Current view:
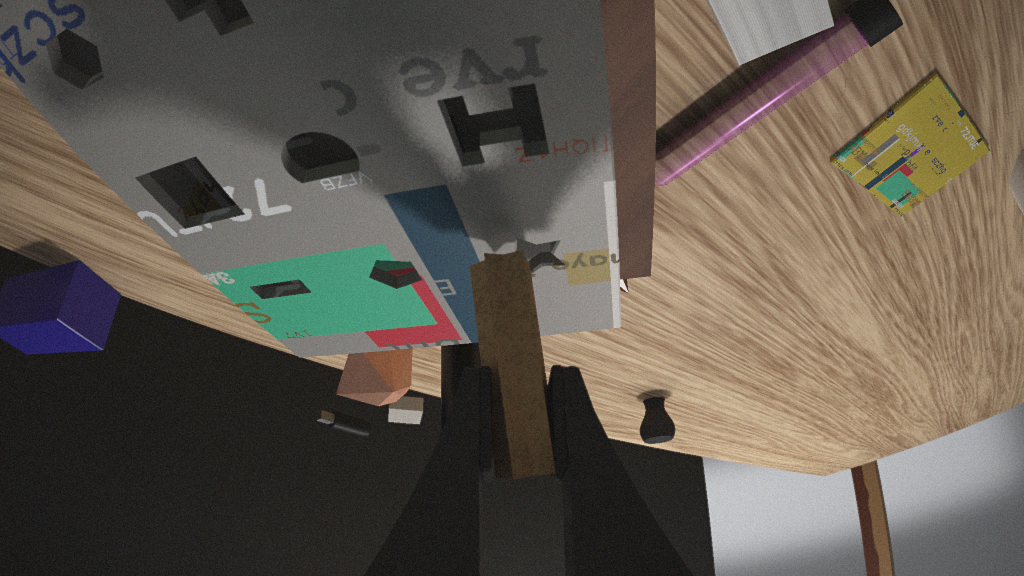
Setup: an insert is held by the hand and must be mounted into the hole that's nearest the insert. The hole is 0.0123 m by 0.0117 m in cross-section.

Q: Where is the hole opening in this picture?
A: (533, 256)

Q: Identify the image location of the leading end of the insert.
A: (500, 260)

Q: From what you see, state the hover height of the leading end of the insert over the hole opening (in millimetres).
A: 4

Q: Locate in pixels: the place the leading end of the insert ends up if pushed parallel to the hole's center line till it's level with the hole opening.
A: (500, 241)

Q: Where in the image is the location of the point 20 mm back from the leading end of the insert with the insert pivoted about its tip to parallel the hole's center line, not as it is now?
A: (501, 361)

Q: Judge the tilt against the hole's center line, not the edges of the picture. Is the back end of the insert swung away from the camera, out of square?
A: Yes

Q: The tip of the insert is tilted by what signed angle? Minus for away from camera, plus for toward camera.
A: +16°

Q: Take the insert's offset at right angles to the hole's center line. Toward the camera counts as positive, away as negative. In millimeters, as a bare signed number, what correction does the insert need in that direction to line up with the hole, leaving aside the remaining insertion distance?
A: -5

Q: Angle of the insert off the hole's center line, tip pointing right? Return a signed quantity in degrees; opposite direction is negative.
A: -6

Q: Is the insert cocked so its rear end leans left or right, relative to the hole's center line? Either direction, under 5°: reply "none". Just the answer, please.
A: Right

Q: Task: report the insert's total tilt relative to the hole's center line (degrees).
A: 17
